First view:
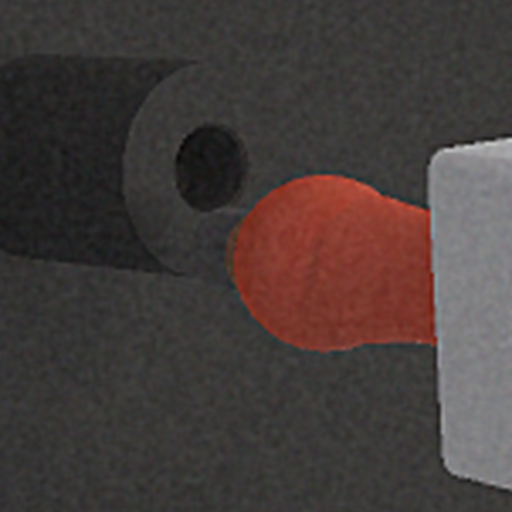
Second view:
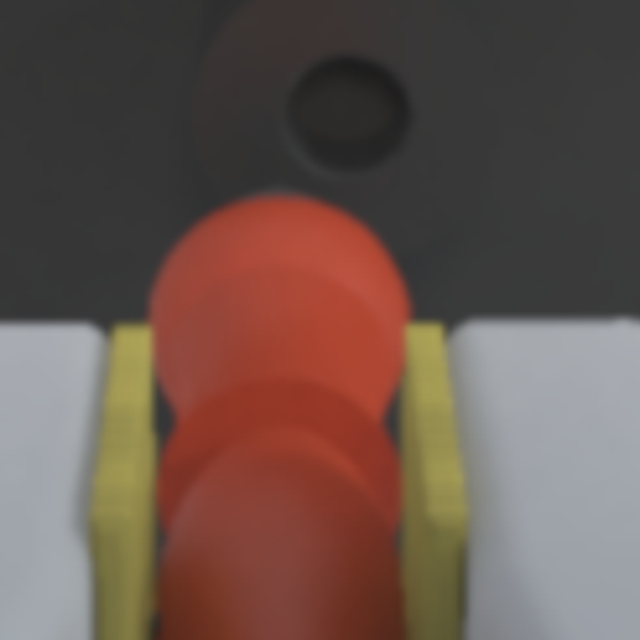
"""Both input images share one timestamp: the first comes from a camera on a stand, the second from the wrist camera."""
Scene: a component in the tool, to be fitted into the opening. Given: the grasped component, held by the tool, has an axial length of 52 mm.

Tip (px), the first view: (221, 248)
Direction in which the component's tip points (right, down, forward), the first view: [-0.62, 0.02, 0.78]
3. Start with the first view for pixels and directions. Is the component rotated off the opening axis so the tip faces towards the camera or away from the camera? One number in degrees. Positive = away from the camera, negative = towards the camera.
-1.0
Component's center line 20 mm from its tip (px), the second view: (279, 404)
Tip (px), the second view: (278, 242)
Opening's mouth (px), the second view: (347, 117)
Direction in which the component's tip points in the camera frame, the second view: [0.00, -0.28, 0.96]
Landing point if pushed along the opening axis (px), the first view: (177, 243)
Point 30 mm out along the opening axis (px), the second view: (354, 326)
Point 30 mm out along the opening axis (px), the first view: (491, 191)
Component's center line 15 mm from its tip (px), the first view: (361, 268)
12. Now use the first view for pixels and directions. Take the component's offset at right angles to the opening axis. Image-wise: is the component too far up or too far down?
Too far down
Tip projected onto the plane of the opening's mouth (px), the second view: (279, 209)
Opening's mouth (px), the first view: (211, 169)
